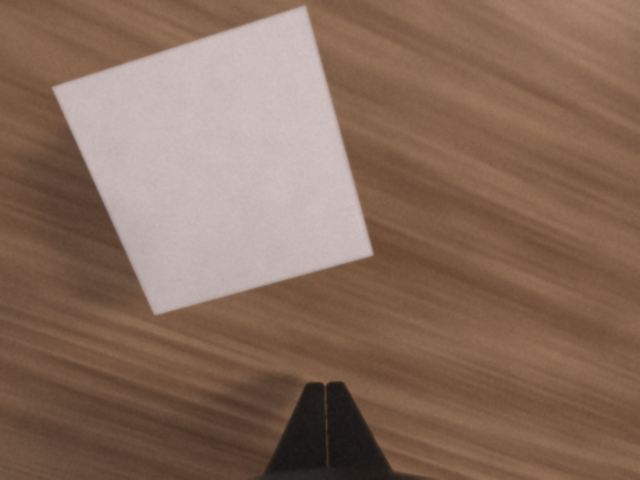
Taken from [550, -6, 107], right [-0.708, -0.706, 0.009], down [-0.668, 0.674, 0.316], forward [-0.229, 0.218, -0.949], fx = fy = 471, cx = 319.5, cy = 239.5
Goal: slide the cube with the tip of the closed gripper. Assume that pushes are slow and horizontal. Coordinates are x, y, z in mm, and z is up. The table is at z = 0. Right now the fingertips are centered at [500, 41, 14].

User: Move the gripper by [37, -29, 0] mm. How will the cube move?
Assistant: It slides, and turns counterclockwise by about 5° (seen from above).

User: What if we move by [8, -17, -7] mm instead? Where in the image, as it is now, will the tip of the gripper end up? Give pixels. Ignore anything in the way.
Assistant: [353, 310]

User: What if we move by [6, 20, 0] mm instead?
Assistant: [250, 427]
